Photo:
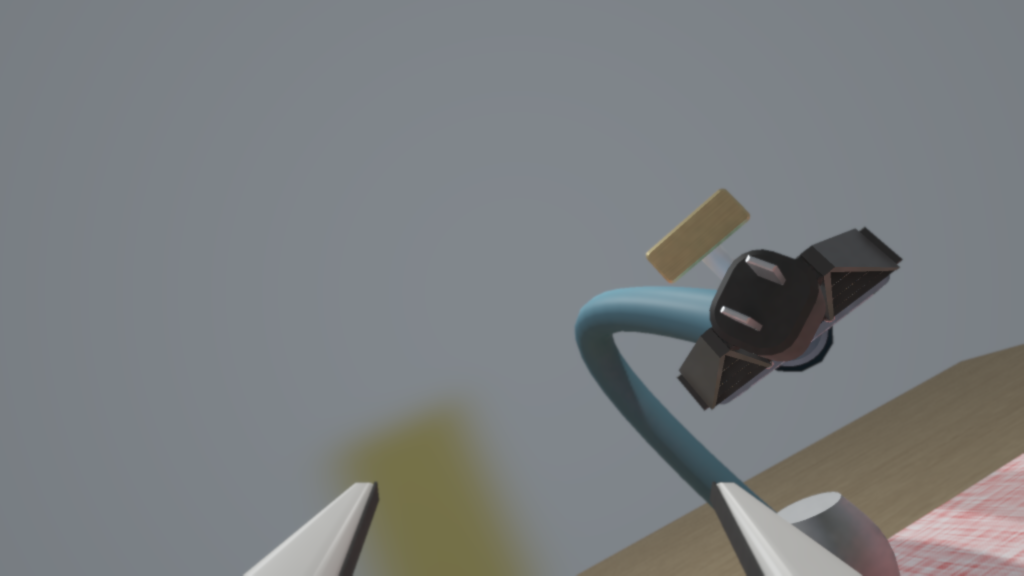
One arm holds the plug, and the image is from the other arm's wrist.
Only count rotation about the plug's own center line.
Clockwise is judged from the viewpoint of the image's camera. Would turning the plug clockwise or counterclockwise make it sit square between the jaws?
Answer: clockwise

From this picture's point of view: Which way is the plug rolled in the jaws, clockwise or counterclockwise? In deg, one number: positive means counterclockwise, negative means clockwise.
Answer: 24

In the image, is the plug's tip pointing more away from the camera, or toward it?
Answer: toward

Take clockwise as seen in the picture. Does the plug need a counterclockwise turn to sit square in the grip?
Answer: no
